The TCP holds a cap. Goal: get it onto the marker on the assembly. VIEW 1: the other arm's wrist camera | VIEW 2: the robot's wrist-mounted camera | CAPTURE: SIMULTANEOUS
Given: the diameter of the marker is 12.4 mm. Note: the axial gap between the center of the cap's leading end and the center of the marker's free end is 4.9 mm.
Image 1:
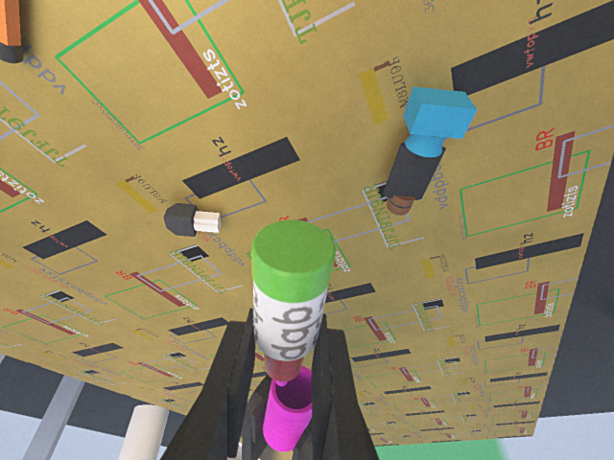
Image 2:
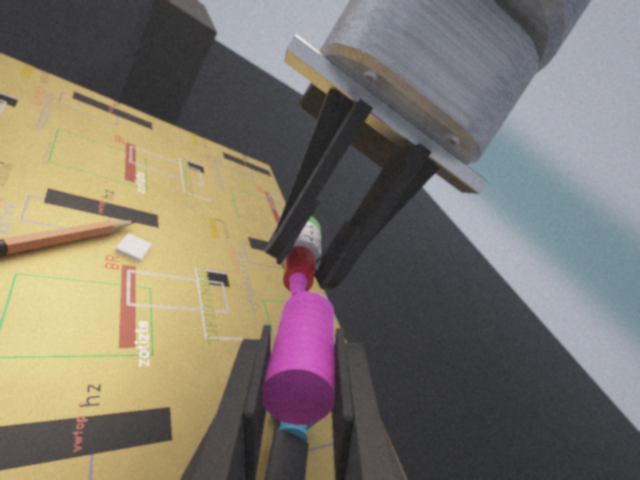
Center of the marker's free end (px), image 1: [281, 380]
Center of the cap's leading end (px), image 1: [295, 387]
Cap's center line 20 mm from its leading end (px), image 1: [288, 412]
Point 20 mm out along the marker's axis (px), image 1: [279, 406]
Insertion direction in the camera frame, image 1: [0.09, -0.77, -0.63]
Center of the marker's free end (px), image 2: [296, 297]
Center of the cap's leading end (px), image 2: [308, 313]
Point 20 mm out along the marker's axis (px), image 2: [292, 338]
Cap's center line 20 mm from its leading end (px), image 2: [302, 356]
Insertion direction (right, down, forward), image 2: [-0.01, -0.40, 0.92]
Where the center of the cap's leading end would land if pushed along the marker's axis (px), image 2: [308, 304]
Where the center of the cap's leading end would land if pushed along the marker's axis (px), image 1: [297, 380]
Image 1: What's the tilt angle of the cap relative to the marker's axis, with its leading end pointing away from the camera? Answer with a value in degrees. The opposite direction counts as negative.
+1.1
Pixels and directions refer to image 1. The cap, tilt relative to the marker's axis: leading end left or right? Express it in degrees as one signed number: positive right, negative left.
+3.8
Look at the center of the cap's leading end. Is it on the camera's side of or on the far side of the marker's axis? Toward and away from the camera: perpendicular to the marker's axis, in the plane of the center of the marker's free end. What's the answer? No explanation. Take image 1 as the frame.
Far side
